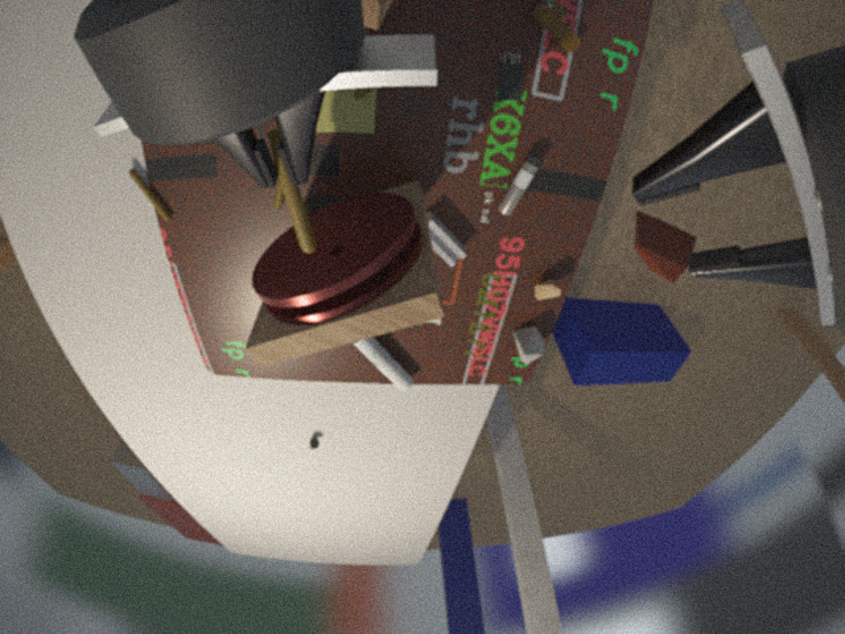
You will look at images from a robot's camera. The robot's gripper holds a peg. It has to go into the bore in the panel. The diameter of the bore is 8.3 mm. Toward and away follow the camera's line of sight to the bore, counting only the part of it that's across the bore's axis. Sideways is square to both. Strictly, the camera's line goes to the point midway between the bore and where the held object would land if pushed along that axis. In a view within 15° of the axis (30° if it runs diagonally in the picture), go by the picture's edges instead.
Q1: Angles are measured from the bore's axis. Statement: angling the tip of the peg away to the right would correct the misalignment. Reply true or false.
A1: true

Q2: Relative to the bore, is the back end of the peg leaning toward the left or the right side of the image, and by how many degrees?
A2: Toward the right side, 10 degrees

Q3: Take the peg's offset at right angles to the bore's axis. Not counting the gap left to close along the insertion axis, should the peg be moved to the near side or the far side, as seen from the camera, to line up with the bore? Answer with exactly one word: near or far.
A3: far

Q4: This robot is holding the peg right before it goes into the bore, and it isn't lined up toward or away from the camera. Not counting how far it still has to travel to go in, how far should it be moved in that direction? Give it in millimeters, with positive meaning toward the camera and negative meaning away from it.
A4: -17.0 mm
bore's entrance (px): (337, 250)
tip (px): (310, 251)
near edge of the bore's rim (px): (339, 253)
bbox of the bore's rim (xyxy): [330, 245, 345, 255]
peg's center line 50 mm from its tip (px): (278, 145)
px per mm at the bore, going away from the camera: 0.9
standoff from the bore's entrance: 14.3 mm
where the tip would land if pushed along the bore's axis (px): (324, 276)
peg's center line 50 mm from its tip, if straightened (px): (258, 152)
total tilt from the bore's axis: 10°
